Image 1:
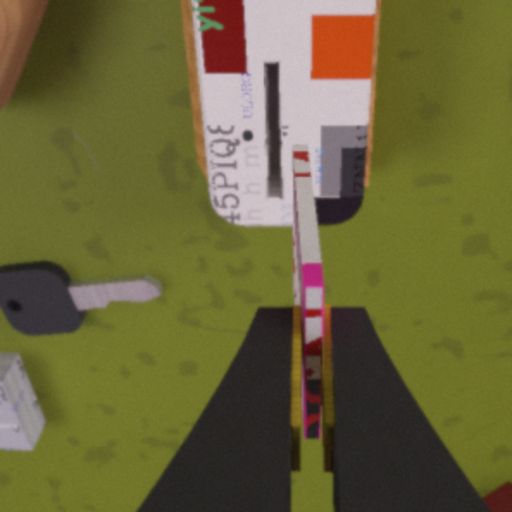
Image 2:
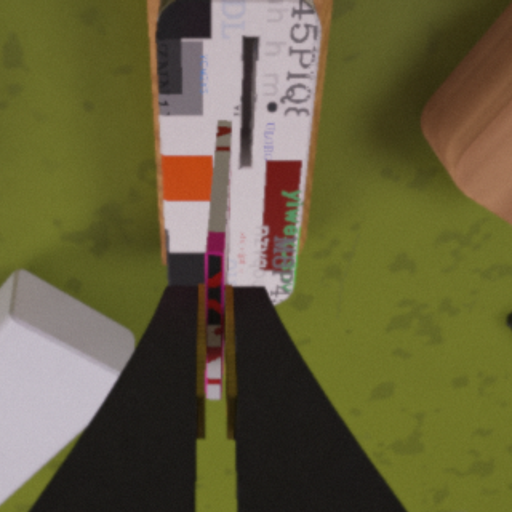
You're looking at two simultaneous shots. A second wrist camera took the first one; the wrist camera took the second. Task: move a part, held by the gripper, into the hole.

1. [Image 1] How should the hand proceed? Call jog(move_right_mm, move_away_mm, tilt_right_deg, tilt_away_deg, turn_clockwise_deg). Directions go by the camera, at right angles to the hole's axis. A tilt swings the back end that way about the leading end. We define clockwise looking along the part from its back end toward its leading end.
jog(-4.7, 1.0, -3, 0, 0)
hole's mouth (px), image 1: (273, 135)
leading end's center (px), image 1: (300, 221)
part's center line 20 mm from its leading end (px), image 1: (307, 306)
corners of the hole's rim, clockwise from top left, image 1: (263, 63), (278, 63), (282, 198), (268, 198)
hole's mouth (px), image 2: (248, 106)
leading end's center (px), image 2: (223, 194)
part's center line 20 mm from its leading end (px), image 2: (218, 273)
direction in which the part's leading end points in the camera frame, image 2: [0.05, -0.71, 0.70]
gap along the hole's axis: 28.5 mm
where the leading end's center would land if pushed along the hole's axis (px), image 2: (221, 110)
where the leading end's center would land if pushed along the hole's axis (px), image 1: (301, 131)
